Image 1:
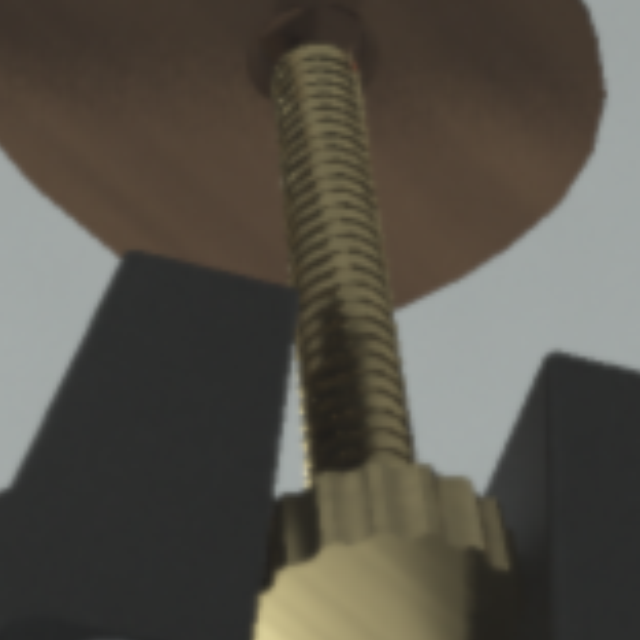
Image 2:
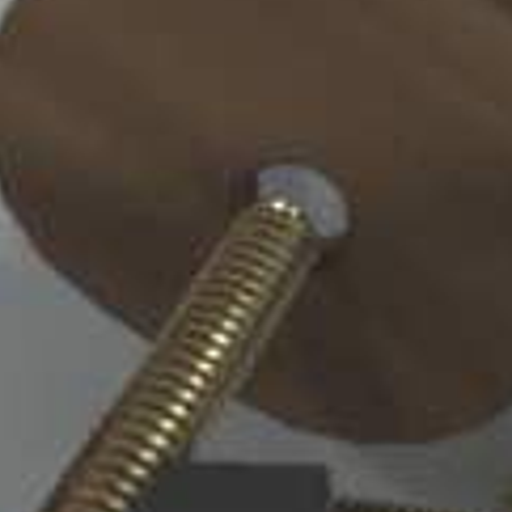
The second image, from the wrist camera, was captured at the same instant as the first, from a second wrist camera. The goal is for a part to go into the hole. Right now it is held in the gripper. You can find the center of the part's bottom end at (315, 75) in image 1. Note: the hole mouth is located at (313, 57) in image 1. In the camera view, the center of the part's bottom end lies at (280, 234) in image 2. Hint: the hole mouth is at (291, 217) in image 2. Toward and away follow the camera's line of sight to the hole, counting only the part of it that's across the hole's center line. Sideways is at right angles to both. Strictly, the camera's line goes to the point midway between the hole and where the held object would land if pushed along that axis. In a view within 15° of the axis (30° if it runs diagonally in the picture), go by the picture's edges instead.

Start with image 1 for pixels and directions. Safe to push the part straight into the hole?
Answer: Yes. It's lined up and straight, so push it straight in.
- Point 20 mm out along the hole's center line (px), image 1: (338, 307)
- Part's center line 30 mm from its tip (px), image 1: (362, 480)
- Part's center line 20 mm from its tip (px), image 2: (132, 464)
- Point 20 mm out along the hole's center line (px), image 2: (144, 430)
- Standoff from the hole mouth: 1.7 mm
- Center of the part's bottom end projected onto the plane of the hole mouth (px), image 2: (291, 218)
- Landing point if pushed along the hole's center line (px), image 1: (313, 57)
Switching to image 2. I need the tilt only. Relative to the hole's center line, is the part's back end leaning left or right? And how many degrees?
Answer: Right, 1 deg
